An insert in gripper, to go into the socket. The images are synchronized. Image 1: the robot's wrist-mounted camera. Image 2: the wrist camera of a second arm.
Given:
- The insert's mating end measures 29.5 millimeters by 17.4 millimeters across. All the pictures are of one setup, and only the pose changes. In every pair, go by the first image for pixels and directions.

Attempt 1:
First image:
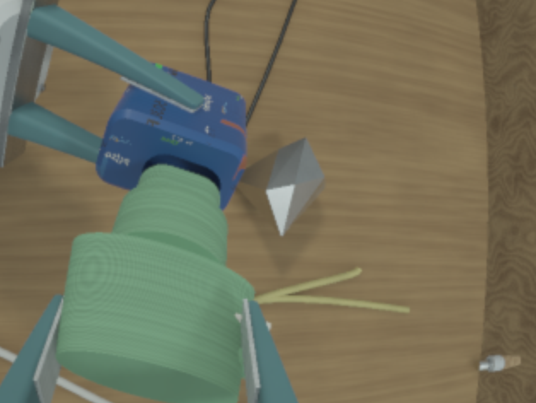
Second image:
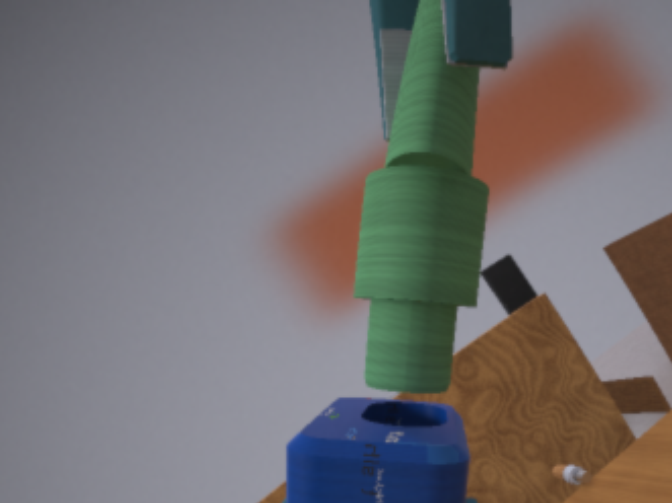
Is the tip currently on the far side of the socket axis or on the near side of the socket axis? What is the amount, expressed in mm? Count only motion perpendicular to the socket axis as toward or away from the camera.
Far side, 0.1 mm
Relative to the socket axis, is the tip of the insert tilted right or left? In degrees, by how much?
0°
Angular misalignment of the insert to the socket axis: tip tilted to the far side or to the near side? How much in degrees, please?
0°
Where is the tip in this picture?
(179, 190)

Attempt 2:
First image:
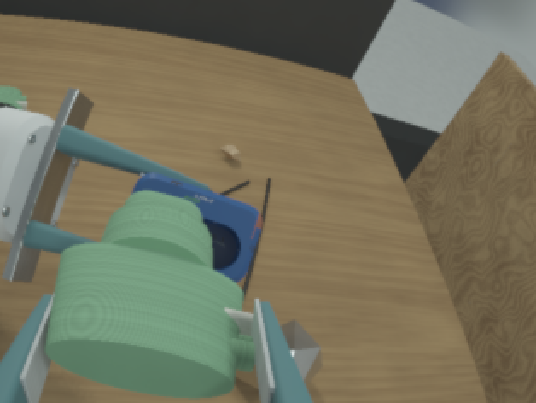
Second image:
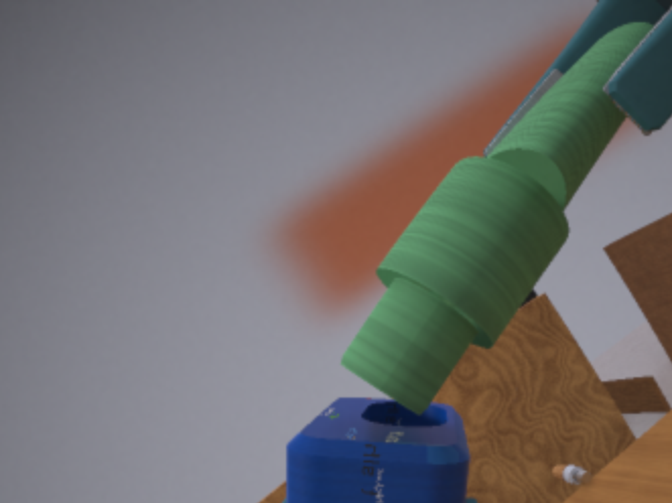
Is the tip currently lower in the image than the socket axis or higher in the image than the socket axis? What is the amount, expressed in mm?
Higher, 9.5 mm
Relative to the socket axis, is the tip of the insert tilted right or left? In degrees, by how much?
Right, 1°
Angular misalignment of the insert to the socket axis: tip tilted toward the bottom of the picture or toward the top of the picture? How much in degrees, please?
Up, 30°
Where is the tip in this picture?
(162, 215)
